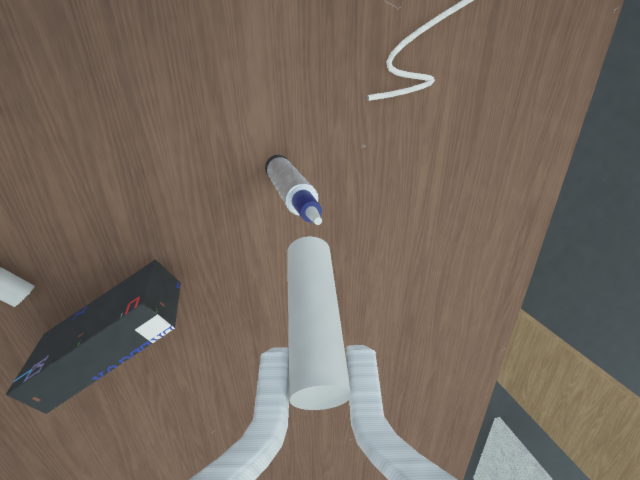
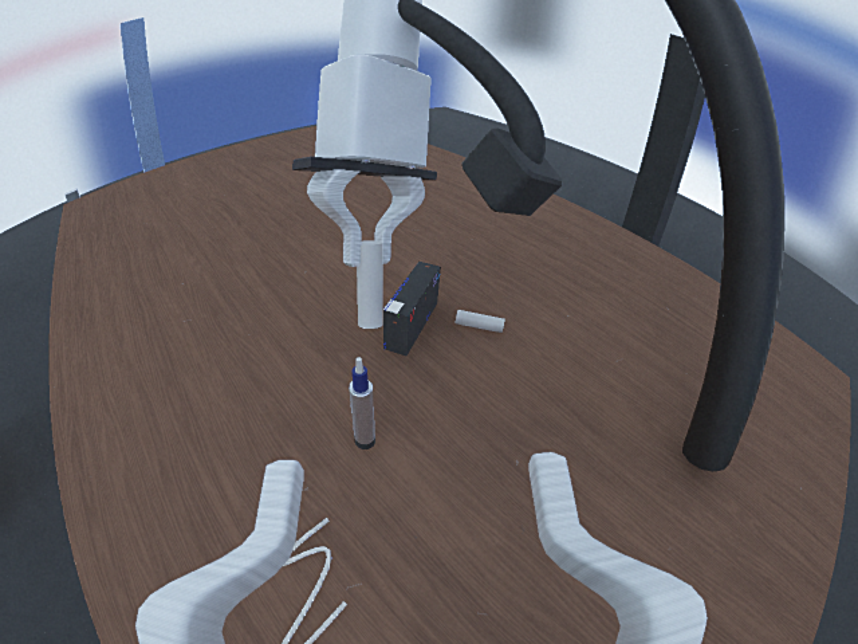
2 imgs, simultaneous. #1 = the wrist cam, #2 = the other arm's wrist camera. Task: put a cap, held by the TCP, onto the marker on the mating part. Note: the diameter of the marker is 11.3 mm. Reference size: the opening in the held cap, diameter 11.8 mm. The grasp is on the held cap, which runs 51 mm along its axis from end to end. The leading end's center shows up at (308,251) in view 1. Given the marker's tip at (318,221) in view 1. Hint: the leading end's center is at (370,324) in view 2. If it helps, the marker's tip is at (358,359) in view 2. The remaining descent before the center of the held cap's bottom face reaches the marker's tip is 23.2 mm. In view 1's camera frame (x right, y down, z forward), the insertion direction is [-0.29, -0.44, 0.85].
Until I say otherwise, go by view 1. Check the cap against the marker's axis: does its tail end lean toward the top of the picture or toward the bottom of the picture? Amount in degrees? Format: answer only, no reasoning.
17° down
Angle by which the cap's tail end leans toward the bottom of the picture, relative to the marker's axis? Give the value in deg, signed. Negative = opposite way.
17
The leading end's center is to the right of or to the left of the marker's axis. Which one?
Left
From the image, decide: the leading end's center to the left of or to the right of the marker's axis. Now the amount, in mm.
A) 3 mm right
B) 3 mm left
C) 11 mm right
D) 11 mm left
D
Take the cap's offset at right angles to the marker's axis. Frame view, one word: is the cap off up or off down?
down
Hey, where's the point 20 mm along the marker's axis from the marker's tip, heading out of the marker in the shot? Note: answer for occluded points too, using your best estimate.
(333,241)
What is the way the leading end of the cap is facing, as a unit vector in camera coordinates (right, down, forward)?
[-0.08, -0.69, 0.72]
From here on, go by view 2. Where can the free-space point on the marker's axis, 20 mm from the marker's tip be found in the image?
(357,336)
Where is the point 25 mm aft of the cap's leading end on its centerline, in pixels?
(369,285)
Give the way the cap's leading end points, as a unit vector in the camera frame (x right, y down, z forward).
[-0.02, 0.93, 0.36]
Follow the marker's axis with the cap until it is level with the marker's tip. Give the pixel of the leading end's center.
(371,351)
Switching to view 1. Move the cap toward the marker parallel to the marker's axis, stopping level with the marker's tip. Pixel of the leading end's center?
(294,226)
